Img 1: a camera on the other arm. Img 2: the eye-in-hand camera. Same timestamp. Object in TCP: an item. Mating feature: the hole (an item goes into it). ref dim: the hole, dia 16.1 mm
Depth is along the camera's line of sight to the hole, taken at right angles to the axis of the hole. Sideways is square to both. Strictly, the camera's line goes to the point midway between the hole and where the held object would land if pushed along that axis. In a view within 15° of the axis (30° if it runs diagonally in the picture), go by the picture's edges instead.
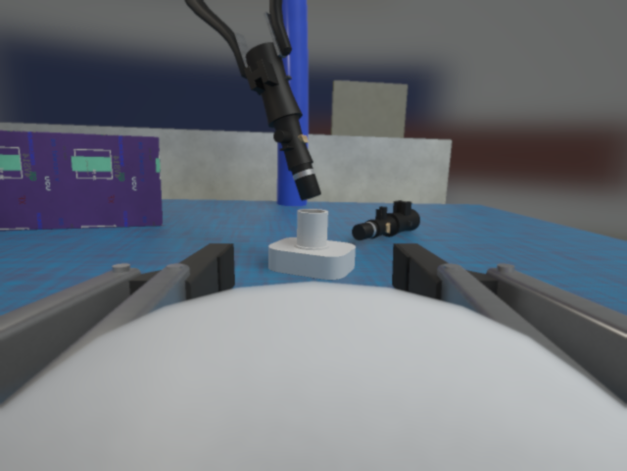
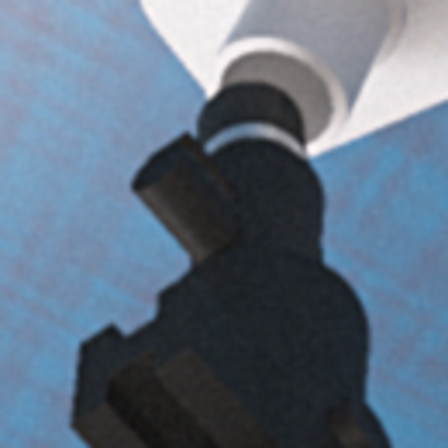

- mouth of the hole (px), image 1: (312, 211)
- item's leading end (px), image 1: (311, 197)
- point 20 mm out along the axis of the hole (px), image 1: (313, 180)
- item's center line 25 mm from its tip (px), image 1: (299, 160)
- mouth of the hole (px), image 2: (275, 99)
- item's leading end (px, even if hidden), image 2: (250, 127)
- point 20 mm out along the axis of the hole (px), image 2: (228, 191)
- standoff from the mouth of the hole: 9 mm
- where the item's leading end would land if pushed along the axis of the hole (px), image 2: (270, 88)
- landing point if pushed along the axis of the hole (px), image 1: (311, 211)
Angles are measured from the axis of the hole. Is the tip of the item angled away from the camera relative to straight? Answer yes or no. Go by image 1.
no
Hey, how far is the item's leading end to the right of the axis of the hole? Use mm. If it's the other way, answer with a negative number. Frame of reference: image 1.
-1
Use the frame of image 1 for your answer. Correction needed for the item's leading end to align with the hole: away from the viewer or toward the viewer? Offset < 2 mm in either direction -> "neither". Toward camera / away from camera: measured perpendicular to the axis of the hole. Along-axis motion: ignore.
neither
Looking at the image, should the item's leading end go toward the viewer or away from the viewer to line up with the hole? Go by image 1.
away
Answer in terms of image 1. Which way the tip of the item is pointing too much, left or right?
It points too much to the right.
